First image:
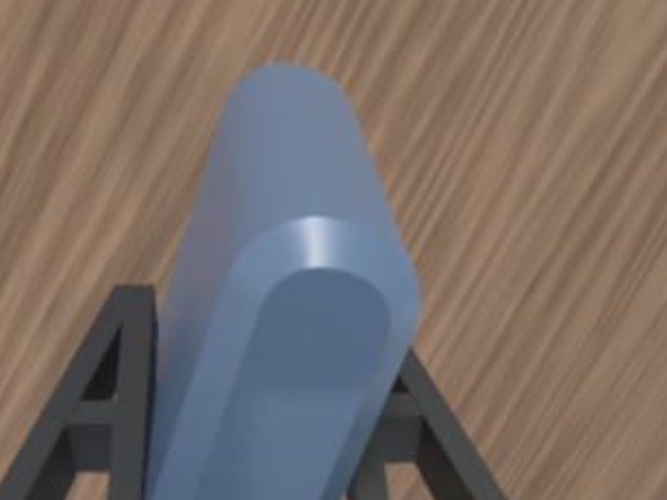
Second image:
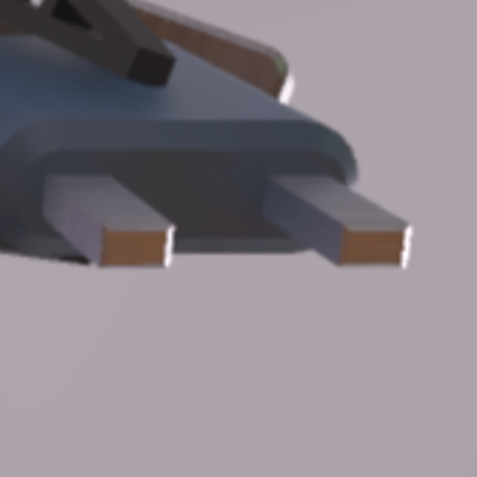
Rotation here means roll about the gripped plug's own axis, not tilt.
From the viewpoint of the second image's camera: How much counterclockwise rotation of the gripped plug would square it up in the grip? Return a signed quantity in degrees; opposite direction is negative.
-18.8

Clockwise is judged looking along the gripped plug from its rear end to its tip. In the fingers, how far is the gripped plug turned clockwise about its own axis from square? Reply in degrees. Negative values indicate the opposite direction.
18.8

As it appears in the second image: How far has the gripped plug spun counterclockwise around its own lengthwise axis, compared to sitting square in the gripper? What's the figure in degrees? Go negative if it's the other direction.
18.8
